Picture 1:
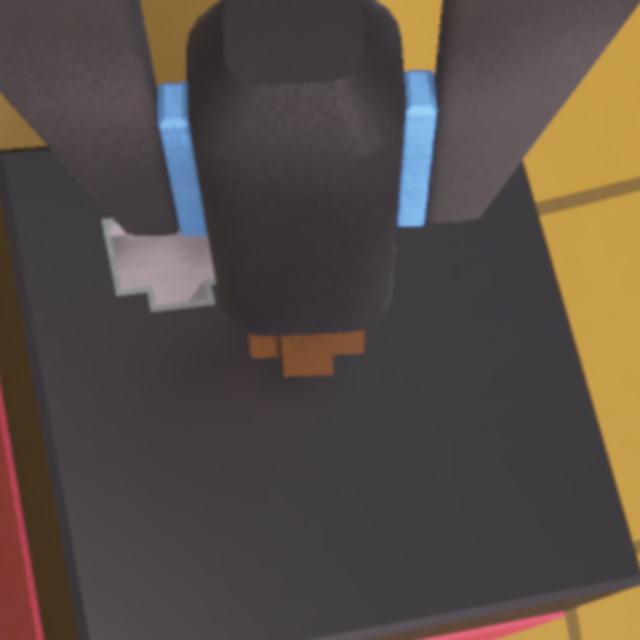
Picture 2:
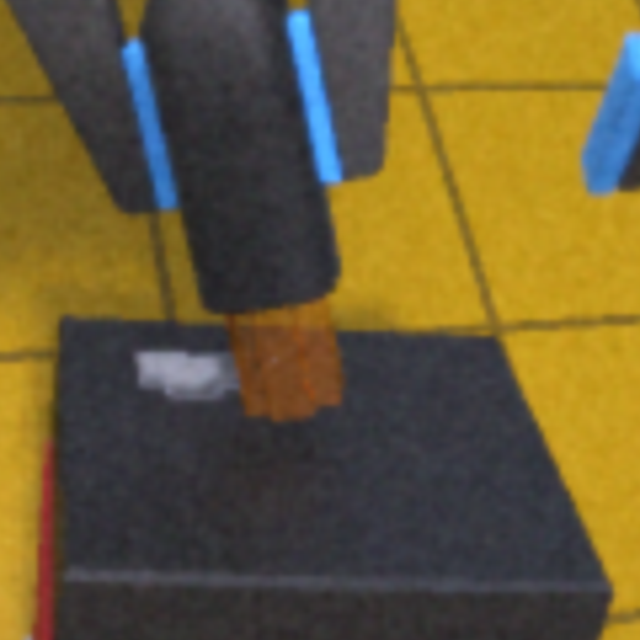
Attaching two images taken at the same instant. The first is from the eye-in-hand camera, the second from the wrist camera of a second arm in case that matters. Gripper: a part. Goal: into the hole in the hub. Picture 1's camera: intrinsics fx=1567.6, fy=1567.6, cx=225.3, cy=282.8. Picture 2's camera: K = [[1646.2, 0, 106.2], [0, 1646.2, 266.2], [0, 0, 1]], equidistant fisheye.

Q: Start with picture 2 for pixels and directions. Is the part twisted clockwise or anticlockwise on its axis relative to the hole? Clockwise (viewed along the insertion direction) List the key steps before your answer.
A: Across its tip, its midline runs from (249, 406) to (342, 393)
Matched to the hole, that would run from (249, 410) to (342, 389)
So it's rolled about 12° clockwise
=> Clockwise
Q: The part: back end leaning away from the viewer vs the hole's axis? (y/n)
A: Yes
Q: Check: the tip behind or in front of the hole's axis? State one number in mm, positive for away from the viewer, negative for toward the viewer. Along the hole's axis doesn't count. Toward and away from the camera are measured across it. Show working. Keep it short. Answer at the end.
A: Picture 2: tip at (296, 399), hole at (190, 370)
Picture 1: tip at (306, 327), hole at (171, 250)
Let g be the gap along the axis, d the offset away from picture 2's camera, and s the offset to the right in picture 2
s ≈ 13.5 mm
In picture 2 it looks -2.1 mm out along the axis: 0.86 g + 0.5 d - 0.02 s = -2.1
In picture 1 it looks 0.6 mm out along the axis: 0.43 g + 0.78 d + 0.46 s = 0.6
Solving: g = 3.0 mm, d = -8.9 mm
=> -8.9
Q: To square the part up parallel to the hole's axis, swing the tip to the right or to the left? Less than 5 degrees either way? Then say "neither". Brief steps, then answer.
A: Tip at (296, 399)
30 mm back along its center line: (247, 168)
If it were straight, that would be at (329, 174)
The difference has a component of 82.3 px to the left
At about 8.74 px/mm, that's 82.3 / 8.74 = 9.4 mm
Its back end leans asin(9.4 / 30) = 18° that way, so its tip points to the right
=> Left
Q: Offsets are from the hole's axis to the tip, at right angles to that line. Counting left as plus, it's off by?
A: -13.5 mm
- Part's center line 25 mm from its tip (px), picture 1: (301, 218)
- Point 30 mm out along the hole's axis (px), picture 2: (215, 154)
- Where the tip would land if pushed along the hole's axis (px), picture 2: (292, 421)
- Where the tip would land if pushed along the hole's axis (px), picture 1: (297, 336)
